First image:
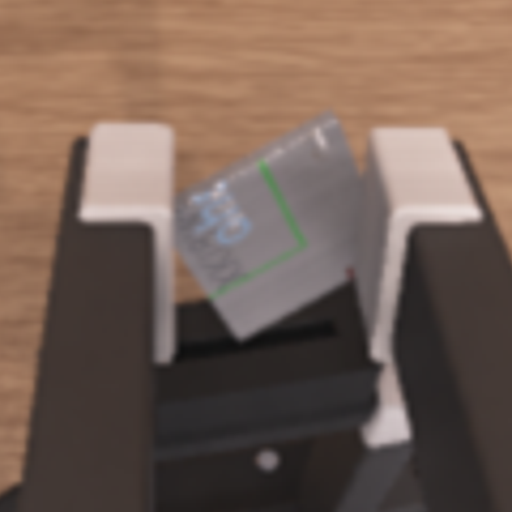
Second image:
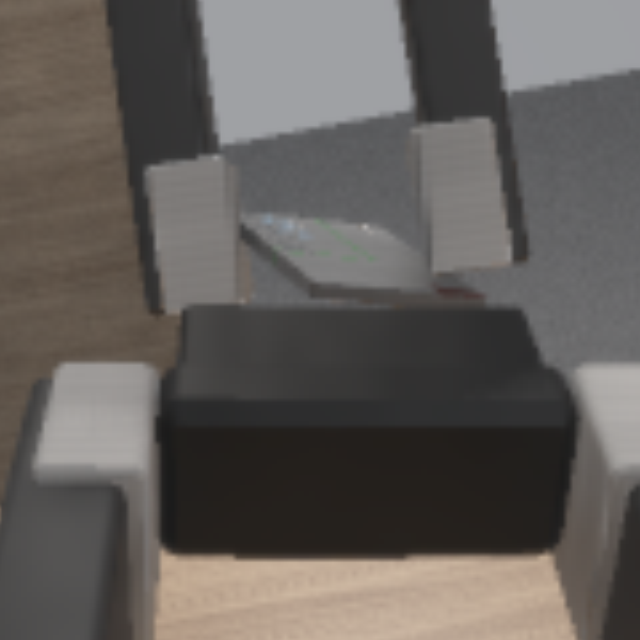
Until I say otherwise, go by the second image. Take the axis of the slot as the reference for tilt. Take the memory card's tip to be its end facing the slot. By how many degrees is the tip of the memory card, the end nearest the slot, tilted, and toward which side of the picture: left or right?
21° to the right
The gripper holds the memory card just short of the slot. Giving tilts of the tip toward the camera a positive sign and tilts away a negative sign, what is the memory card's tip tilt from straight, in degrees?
+3°
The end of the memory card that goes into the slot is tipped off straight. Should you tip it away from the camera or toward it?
away
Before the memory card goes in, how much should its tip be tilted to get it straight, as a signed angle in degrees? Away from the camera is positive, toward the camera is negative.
+3°
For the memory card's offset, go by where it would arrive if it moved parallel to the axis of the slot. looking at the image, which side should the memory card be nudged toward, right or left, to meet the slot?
left
